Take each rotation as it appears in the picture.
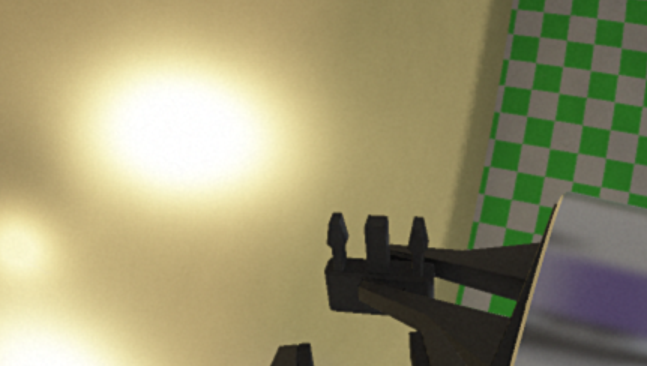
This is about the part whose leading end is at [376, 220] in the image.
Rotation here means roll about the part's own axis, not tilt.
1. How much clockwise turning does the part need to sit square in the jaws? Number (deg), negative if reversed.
16

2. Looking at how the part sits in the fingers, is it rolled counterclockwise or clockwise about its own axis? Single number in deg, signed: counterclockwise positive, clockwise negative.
16
